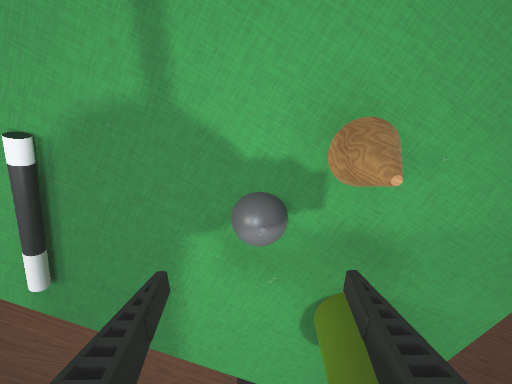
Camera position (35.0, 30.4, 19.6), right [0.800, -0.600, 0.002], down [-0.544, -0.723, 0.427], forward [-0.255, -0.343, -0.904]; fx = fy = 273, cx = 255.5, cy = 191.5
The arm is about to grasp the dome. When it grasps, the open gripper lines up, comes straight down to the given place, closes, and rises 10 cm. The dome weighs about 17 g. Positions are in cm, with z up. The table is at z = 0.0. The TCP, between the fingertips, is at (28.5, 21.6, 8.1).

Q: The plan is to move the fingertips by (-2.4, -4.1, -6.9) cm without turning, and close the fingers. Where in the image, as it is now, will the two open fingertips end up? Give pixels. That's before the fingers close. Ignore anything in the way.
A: (206, 264) and (319, 264)

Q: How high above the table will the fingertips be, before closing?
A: 1.2 cm

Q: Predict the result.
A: The fingers miss it, and close on air.

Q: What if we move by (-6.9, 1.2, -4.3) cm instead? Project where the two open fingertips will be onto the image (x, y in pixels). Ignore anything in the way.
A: (107, 271) and (237, 270)

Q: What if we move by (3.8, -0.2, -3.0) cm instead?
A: (229, 220) and (385, 219)

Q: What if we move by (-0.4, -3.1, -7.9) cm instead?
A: (217, 238) and (331, 237)

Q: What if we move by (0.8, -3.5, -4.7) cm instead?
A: (227, 259) and (358, 258)
